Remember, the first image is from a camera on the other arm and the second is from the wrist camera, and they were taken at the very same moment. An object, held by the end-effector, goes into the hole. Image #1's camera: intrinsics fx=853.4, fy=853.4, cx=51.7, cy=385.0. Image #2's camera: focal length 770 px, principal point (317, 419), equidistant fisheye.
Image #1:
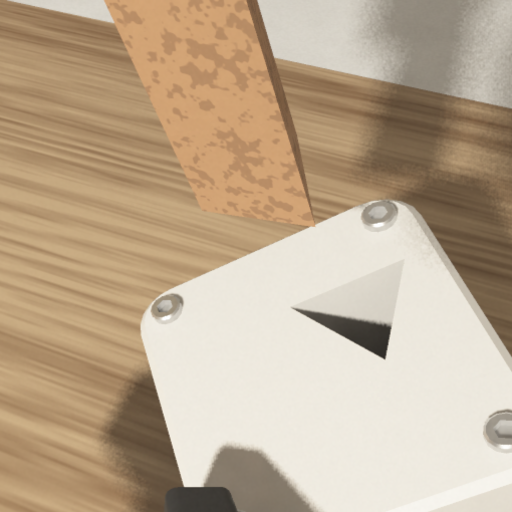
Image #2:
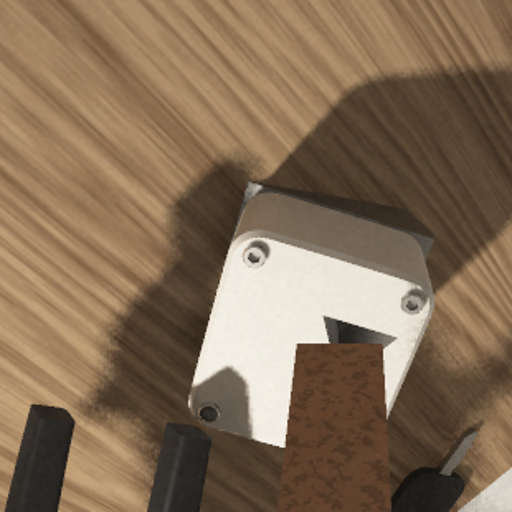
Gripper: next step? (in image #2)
Tilt the object's tail end 4° towards the camera, pivoting on its leading end. Roll it 19° clockwise, as seen from its tail end. Shift the object 3 mm right and 8 mm away from the camera. Then slide it straight in.
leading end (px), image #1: (270, 190)
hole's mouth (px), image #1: (358, 307)
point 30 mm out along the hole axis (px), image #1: (313, 159)
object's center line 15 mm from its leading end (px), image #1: (241, 108)
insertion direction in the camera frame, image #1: [0.44, 0.51, 0.74]
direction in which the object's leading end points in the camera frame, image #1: [0.43, 0.46, 0.78]
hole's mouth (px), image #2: (353, 345)
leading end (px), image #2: (339, 363)
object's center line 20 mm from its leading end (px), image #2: (337, 429)
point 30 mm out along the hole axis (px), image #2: (355, 422)
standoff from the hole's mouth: 22 mm
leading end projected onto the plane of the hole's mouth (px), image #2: (339, 313)
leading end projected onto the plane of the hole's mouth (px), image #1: (307, 290)

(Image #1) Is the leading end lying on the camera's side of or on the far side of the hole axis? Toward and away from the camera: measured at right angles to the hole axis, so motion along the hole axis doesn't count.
far side

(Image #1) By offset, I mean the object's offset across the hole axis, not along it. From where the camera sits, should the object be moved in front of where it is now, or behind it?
in front
